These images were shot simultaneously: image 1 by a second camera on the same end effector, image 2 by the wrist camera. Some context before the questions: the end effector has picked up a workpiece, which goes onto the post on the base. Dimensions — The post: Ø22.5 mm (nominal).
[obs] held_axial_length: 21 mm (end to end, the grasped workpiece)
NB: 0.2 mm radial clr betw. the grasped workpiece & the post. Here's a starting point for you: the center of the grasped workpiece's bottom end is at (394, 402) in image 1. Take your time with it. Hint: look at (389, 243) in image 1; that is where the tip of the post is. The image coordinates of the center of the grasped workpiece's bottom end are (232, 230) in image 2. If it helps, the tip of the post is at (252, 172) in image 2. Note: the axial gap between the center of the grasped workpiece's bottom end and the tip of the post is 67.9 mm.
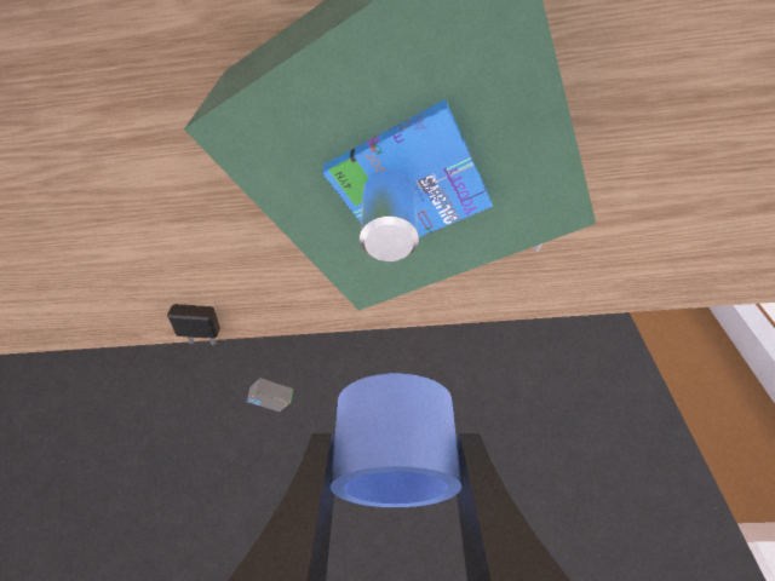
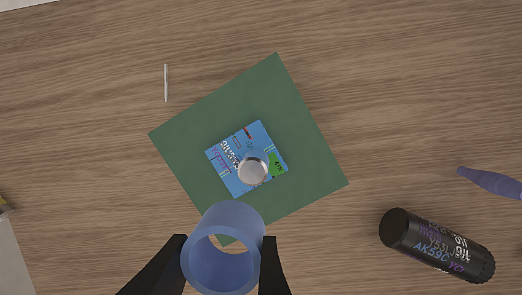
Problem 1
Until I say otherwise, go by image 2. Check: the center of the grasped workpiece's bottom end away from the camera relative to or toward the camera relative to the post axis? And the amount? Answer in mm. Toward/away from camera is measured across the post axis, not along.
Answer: 5.6 mm away
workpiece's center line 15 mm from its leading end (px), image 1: (395, 461)
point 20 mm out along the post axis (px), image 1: (389, 282)
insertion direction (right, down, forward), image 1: [0.00, -0.73, 0.68]
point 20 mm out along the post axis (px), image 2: (248, 181)
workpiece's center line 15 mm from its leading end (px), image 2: (224, 252)
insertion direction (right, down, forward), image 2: [0.07, -0.19, 0.98]
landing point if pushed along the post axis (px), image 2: (250, 179)
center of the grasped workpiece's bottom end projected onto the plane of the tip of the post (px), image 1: (392, 232)
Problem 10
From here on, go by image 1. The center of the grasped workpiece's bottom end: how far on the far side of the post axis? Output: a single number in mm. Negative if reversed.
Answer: -5.5
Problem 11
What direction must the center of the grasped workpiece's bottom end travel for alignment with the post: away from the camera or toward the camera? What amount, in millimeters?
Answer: 5.5 mm away
